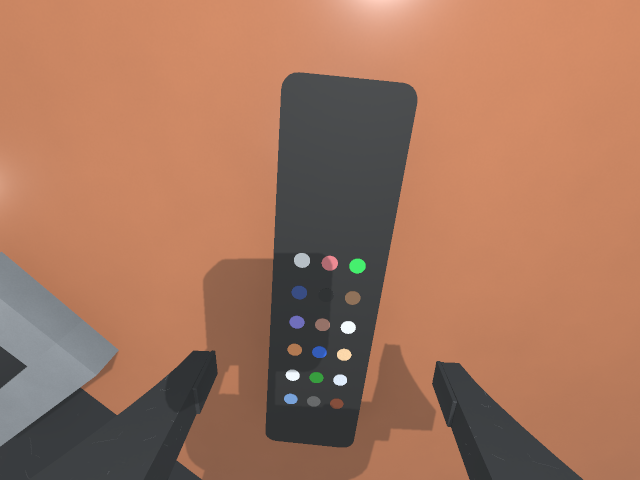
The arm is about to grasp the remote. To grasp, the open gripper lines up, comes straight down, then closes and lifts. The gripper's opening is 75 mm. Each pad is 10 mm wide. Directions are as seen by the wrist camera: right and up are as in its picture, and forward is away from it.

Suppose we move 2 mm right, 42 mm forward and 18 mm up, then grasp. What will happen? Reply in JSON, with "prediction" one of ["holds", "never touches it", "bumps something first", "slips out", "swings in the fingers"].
{"prediction": "holds"}

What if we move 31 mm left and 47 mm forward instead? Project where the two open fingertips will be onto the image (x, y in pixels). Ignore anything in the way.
(182, 326) and (335, 333)

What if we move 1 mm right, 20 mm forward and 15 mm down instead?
(233, 380) and (419, 390)

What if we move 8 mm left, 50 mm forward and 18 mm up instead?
(232, 288) and (383, 294)

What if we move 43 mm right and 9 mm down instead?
(340, 387) and (559, 398)
